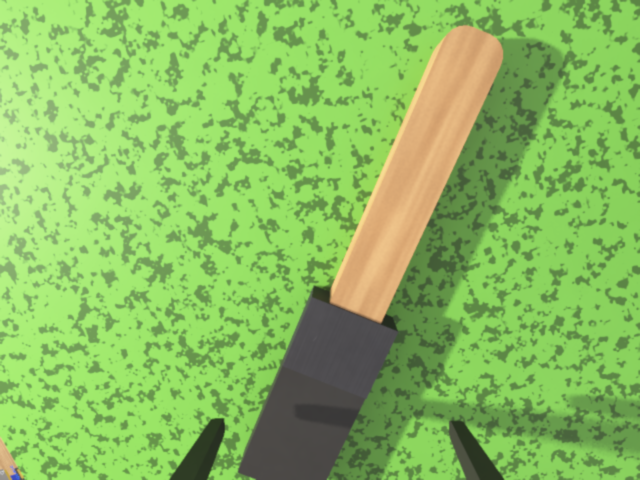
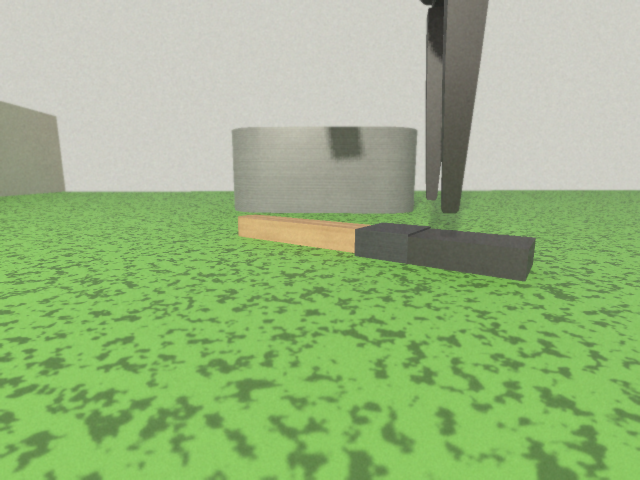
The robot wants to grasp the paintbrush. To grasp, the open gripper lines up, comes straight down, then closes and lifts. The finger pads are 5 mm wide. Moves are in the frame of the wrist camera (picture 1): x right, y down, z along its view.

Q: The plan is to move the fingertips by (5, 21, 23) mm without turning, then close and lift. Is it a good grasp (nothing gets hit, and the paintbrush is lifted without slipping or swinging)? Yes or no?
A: No

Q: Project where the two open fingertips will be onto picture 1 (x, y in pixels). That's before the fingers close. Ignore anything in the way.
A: (252, 451) and (440, 454)

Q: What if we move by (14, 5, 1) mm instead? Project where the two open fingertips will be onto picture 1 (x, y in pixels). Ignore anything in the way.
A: (270, 438) and (493, 441)

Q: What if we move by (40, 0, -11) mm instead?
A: (357, 442) and (607, 445)
